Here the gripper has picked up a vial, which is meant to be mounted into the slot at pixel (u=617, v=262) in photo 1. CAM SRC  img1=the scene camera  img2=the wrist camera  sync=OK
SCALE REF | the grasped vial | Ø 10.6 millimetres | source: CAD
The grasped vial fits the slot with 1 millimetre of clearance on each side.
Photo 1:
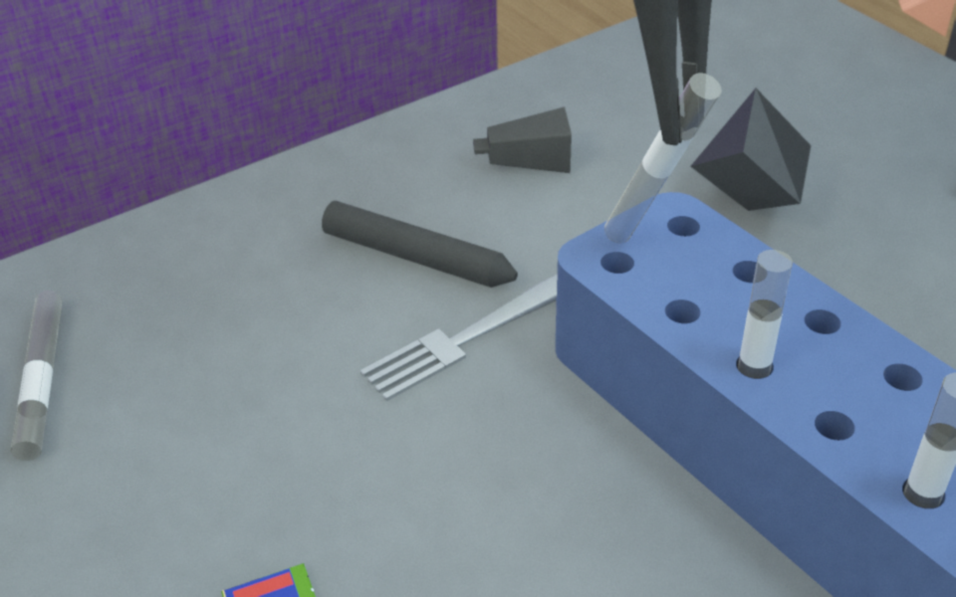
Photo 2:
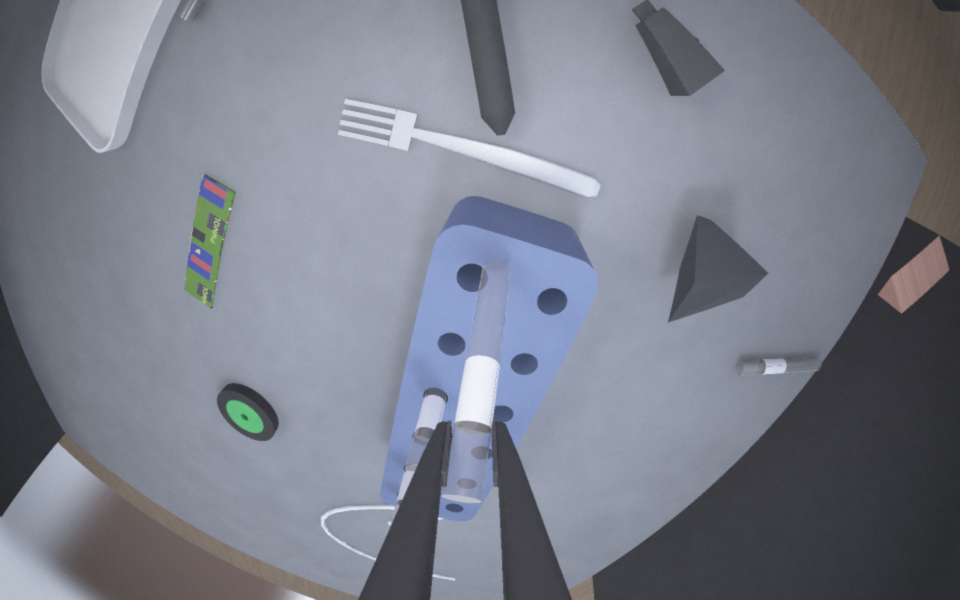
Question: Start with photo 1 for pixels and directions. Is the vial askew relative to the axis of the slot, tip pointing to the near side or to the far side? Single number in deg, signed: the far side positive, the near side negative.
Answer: +14
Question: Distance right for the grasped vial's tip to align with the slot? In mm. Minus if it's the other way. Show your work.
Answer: Tip at (616, 232), slot at (617, 262)
Gap along the axis ≈ 4.5 mm
Pushed straight in, it lands at (616, 241)
Its miss has a component of 2.7 px left
Scale that way ≈ 2.7 px/mm
Offset = 2.7 / 2.7 = 1.0 mm
Answer: +1.0
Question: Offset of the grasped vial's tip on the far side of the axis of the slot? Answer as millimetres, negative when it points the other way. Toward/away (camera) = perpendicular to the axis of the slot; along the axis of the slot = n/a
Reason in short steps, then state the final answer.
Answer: Photo 1: tip at (616, 232), slot at (617, 262)
Photo 2: tip at (497, 268), slot at (472, 278)
Let g be the gap along the axis, d the offset away from photo 1's camera, and s the offset to the right in photo 1
s ≈ -1.0 mm
In photo 1 it looks 11.1 mm out along the axis: 0.76 g + 0.65 d = 11.1
In photo 2 it looks -5.6 mm out along the axis: 0.44 g - 0.58 d + 0.69 s = -5.6
Solving: g = 4.5 mm, d = 11.9 mm
Answer: +11.9
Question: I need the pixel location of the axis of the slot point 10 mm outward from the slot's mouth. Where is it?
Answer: (618, 241)
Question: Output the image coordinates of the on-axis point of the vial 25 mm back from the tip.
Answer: (640, 194)
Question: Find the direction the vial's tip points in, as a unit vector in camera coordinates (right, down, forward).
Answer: [-0.23, 0.50, 0.83]
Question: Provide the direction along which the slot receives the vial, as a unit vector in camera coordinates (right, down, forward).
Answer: [0.02, 0.74, 0.67]
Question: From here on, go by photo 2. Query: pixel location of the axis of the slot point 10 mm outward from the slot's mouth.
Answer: (469, 289)
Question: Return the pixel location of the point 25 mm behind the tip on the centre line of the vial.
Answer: (489, 321)
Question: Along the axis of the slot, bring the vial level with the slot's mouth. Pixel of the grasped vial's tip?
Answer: (497, 263)
